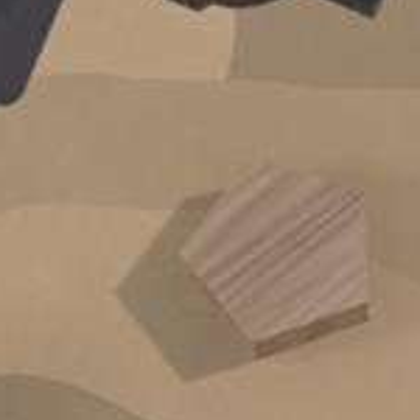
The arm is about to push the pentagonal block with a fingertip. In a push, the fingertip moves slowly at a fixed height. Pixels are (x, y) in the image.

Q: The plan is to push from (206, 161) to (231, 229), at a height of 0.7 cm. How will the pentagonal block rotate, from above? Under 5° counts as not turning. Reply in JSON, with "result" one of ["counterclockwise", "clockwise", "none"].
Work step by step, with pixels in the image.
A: In the image, it goes mostly down.
The center of mass is at (284, 258).
The push's line passes left of the center of mass.
Pushing down, left of the center of mass, turns it counterclockwise.
Answer: {"result": "counterclockwise"}
